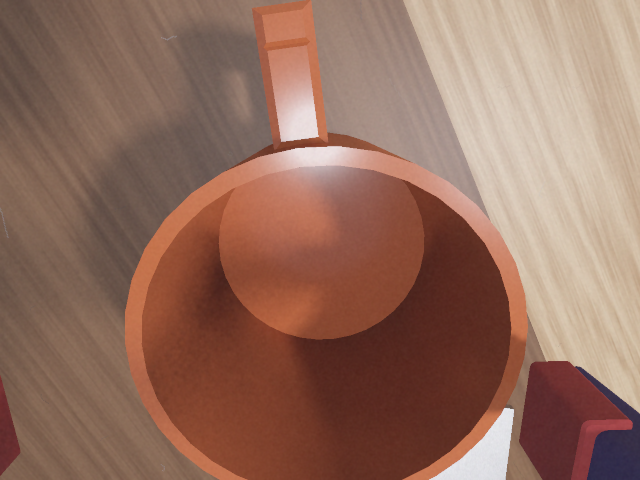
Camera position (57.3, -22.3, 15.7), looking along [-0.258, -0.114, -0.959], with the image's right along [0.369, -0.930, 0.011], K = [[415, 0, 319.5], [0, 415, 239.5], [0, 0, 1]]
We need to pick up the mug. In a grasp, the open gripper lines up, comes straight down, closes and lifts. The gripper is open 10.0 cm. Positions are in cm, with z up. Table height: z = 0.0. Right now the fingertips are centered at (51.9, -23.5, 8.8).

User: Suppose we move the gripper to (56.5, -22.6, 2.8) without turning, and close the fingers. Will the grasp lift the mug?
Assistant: Yes.

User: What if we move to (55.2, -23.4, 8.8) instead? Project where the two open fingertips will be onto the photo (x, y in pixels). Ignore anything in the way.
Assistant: (45, 261) and (616, 251)
